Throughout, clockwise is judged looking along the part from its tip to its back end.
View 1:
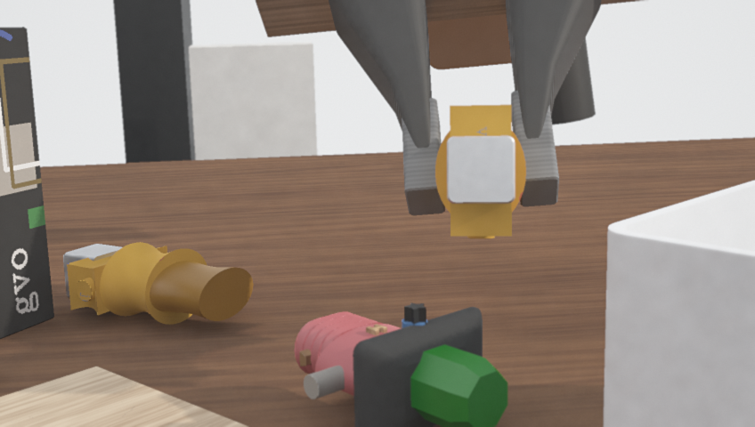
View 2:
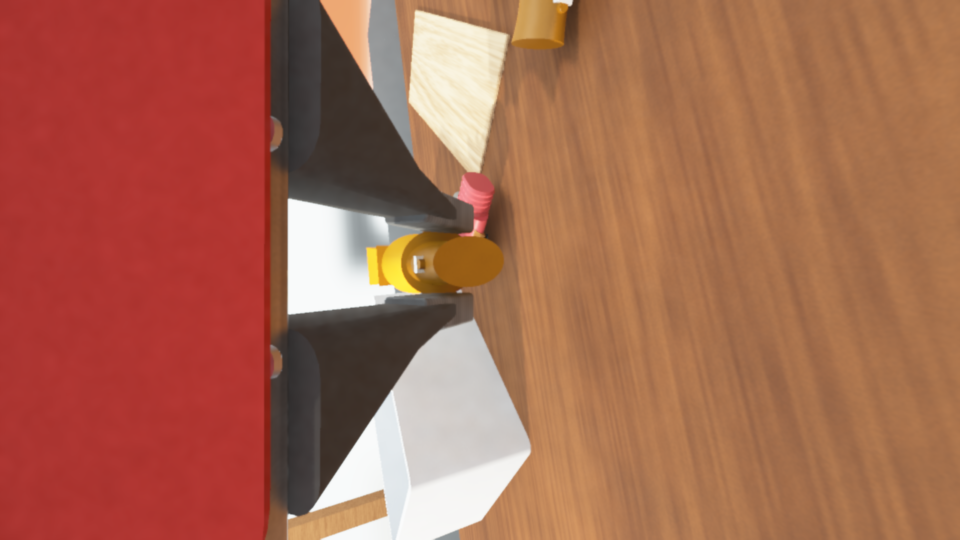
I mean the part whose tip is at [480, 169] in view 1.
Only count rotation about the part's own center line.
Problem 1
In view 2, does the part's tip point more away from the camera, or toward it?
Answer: away
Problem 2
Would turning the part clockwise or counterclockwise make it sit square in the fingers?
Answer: counterclockwise
